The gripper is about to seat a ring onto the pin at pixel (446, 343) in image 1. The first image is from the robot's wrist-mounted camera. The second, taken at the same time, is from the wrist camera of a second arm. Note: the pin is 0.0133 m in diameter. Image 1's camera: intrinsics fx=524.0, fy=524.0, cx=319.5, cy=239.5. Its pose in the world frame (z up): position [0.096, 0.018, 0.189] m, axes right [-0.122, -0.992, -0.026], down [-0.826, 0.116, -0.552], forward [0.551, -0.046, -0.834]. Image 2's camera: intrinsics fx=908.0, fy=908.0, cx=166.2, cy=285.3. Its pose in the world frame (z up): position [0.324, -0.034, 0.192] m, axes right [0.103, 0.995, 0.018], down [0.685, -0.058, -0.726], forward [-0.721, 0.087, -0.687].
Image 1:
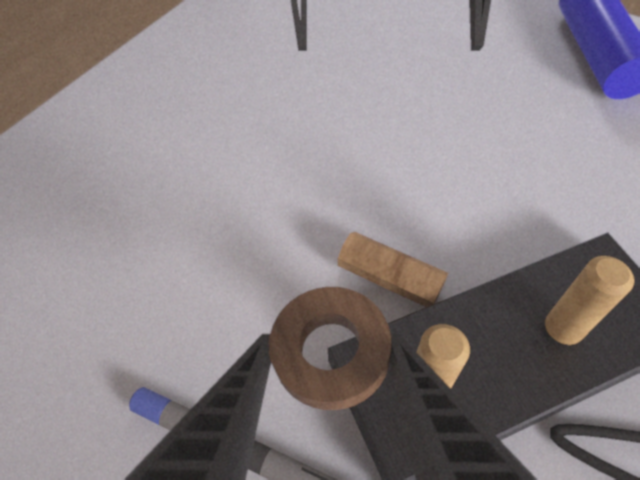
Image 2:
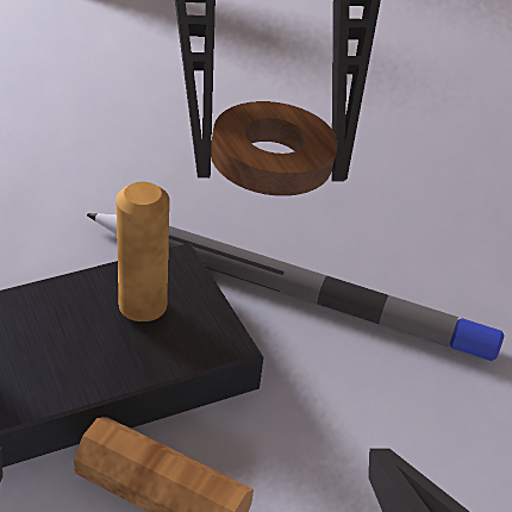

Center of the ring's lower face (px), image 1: (331, 351)
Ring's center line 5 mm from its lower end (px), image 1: (329, 343)
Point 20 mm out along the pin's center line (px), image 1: (460, 311)
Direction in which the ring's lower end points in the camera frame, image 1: [0.09, 0.55, 0.83]
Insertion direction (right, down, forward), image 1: [0.03, 0.55, 0.83]
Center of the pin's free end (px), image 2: (142, 193)
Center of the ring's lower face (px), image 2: (270, 158)
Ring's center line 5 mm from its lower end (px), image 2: (274, 141)
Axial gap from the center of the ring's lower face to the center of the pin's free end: 7.8 mm
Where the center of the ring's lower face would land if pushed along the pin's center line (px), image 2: (267, 184)
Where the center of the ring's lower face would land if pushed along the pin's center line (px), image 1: (331, 362)

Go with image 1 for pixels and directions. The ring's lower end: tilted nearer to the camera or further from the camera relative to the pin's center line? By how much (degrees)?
Further, 1 degree

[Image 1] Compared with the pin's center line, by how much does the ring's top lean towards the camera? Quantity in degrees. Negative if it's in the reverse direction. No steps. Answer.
+1

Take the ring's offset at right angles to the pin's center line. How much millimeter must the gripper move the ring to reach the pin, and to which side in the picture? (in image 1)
28.5 mm to the right

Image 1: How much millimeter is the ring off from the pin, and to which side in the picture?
28.5 mm to the left

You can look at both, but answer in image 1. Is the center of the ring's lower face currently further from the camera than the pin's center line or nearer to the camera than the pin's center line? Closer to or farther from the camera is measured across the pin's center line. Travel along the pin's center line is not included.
Nearer

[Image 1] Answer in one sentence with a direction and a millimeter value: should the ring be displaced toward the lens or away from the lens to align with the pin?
It should be displaced 13.2 mm away from the lens.
